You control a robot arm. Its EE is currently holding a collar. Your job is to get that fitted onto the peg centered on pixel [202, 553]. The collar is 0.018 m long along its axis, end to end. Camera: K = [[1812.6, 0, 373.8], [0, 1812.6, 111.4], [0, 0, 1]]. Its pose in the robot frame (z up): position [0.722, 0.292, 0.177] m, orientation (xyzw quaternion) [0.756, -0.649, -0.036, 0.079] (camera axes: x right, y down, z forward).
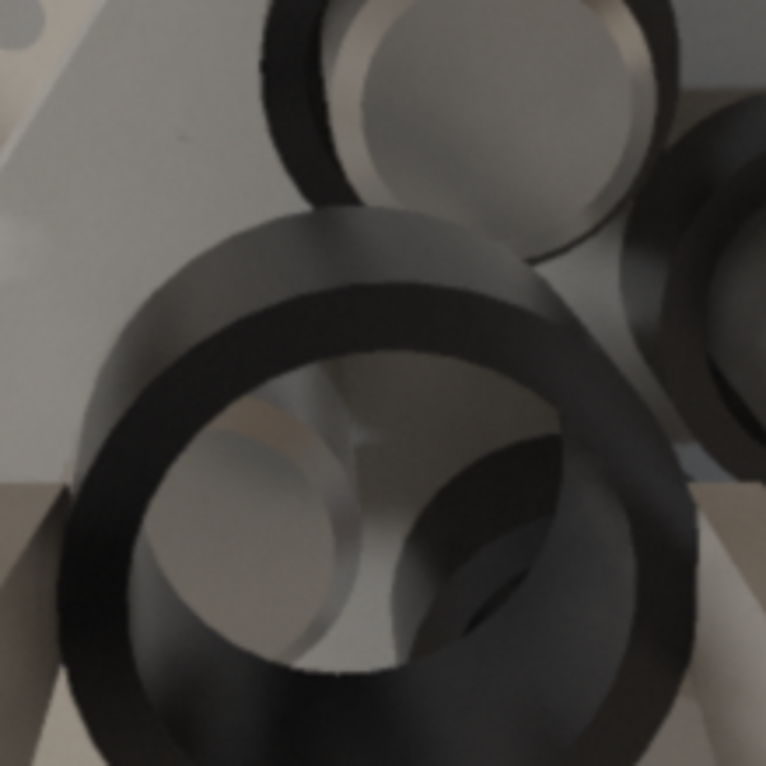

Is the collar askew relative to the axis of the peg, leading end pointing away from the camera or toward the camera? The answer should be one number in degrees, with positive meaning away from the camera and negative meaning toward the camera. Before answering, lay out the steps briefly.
If it were straight, the collar would be seen about 21° from end-on
It's seen about 21° from end-on
Its tail end leans 21 - 21 = 0°
Answer: 0
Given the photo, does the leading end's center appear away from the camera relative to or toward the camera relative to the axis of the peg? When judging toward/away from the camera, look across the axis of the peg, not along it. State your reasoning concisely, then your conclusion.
Leading end at [352, 471], peg at [202, 553]
Gap along the axis ≈ 17.0 mm
Pushed straight on, it lands at [343, 381]
Its miss has a component of 173.4 px toward the camera
Scale that way ≈ 13.85 px/mm
Offset = 173.4 / 13.85 = 12.5 mm
Answer: Toward
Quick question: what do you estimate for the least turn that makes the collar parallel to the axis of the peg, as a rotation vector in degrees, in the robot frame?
[-3, -1, 0]
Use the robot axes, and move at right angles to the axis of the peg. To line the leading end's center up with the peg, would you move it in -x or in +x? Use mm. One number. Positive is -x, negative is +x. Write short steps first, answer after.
Move right ≈ -9.5 mm, along [0.13, -0.99, 0.00]
Move away from the camera ≈ 12.5 mm, along [-0.99, -0.13, 0.00]
x: -9.5 × 0.13 + 12.5 × -0.99 = -13.6 mm
Answer: 13.6
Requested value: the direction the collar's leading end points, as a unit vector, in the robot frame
[-0.02, 0.05, -1.00]
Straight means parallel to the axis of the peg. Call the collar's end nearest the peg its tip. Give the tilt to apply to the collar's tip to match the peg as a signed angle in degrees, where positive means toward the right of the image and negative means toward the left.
+3°
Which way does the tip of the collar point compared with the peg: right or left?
Left
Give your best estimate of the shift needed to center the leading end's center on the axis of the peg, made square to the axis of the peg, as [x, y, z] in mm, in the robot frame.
[-13.6, 7.8, 0.0]
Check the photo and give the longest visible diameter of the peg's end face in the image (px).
264
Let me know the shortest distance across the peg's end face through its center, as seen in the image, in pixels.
247
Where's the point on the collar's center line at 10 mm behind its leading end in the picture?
[369, 537]
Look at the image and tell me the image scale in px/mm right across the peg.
14.5
